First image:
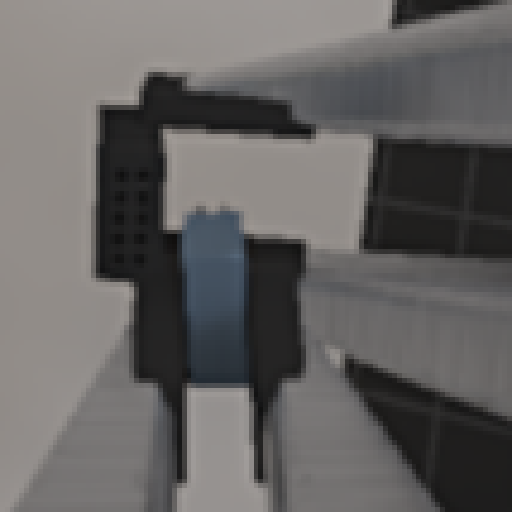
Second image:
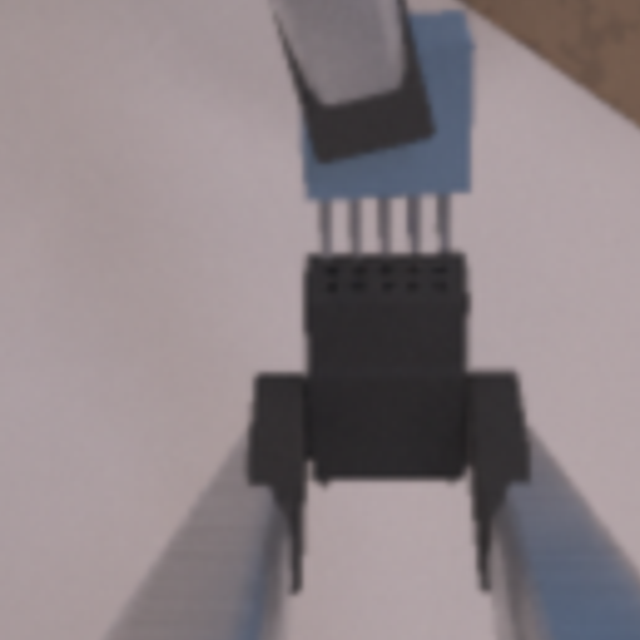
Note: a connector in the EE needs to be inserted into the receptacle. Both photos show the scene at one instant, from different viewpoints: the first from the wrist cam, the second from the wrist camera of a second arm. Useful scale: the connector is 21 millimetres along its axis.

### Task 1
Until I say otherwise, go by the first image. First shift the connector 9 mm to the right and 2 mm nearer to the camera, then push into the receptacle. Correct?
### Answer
Not yet. That move goes the wrong way. Swing the connector's rear end 3.2 degrees to the right, pivoting on its tip. Turn it 5.1 degrees clockwise, as seen from its rear end. Move the connector 9 mm to the left and 2 mm nearer to the camera. Then push it straight in.
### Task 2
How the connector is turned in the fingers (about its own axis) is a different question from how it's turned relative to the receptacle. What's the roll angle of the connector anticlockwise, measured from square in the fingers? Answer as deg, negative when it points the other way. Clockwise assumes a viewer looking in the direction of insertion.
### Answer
1.3
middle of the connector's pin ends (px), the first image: [213, 253]
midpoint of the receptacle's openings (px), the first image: [130, 218]
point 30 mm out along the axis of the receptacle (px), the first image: [136, 316]
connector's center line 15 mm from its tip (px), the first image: [215, 302]
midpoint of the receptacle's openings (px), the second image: [386, 277]
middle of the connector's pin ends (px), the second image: [384, 243]
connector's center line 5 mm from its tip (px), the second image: [384, 193]
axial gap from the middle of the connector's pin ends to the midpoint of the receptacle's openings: 11 mm
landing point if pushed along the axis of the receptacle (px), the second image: [385, 338]
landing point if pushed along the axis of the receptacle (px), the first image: [207, 222]
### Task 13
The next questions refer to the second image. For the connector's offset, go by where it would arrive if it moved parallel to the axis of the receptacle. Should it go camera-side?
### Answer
No.
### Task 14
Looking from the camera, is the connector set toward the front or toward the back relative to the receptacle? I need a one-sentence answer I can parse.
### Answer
It is set toward the front.
